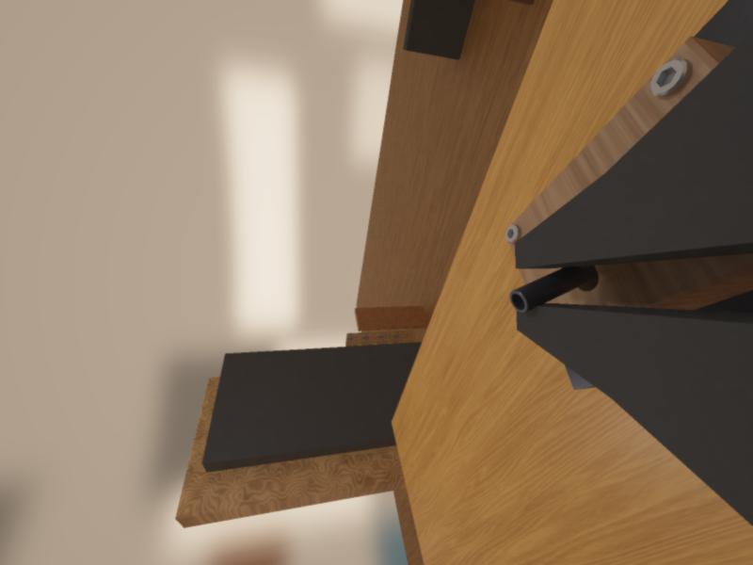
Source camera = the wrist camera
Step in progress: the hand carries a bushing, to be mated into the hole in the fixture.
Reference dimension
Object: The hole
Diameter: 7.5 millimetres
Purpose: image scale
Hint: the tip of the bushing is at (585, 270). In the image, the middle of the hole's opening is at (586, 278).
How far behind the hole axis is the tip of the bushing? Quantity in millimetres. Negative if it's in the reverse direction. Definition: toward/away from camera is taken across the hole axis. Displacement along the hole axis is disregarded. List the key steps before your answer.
Tip at (585, 270), hole at (586, 278)
Gap along the axis ≈ 3.4 mm
Pushed straight in, it lands at (595, 270)
Its miss has a component of 9.4 px toward the viewer
Scale that way ≈ 3.34 px/mm
Offset = 9.4 / 3.34 = 2.8 mm
So: -2.8
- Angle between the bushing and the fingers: 91 degrees
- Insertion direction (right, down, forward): [0.97, -0.01, 0.24]
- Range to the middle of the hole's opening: 10.4 cm
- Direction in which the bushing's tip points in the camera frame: [0.91, -0.36, 0.21]
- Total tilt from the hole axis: 21 degrees
